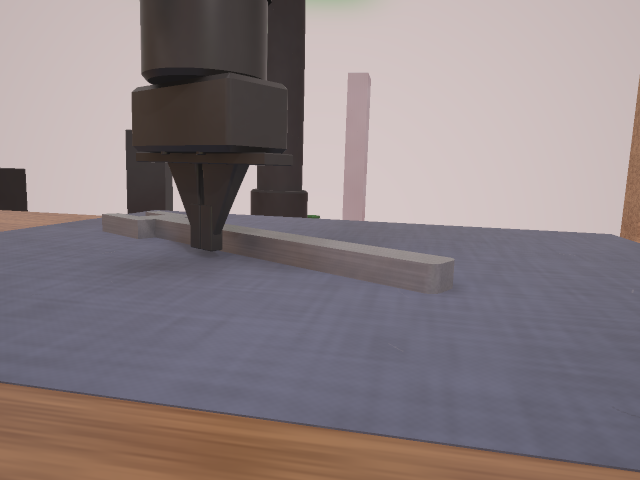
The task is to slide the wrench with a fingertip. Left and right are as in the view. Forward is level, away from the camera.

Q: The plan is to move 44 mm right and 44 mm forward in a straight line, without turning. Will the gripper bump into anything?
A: Yes
